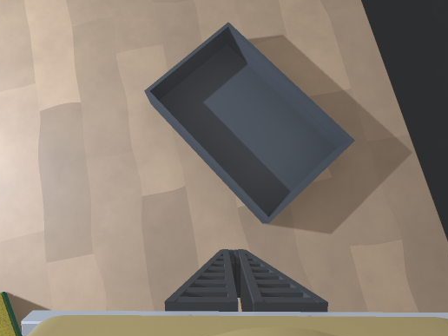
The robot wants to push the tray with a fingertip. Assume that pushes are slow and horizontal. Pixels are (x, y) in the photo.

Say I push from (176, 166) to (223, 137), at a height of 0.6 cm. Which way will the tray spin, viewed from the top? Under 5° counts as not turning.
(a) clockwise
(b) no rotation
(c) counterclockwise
b
